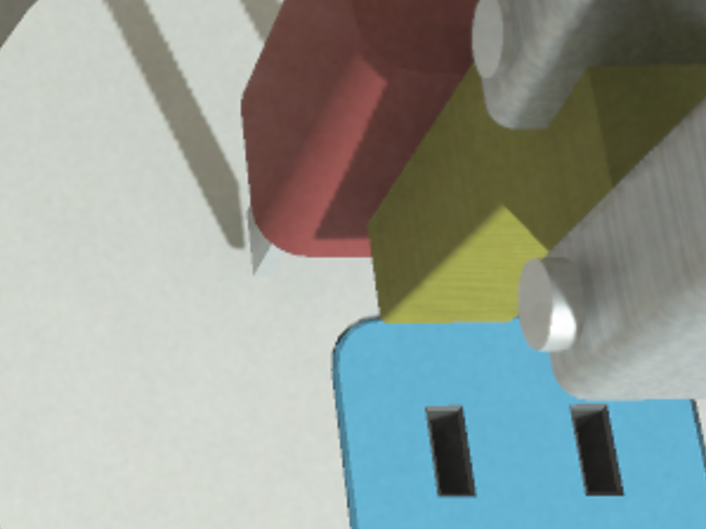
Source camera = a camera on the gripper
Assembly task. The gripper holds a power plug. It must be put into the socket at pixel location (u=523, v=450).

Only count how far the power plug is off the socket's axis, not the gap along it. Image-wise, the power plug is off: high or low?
High
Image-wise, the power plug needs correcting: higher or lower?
Lower
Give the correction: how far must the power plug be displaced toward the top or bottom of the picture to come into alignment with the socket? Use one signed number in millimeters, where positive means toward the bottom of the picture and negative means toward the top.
+18.7 mm
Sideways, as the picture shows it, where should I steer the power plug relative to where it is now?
Further right
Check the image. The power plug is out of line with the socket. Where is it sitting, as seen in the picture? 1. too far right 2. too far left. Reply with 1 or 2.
2
